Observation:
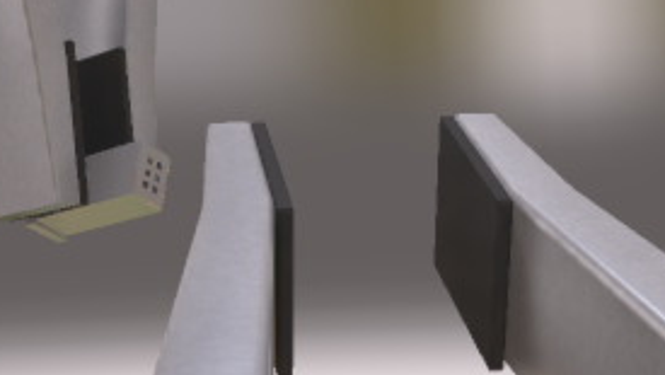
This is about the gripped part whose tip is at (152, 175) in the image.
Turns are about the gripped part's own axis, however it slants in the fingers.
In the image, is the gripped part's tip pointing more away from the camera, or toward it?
toward
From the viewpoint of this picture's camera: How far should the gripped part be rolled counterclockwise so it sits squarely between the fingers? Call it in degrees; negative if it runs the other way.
23
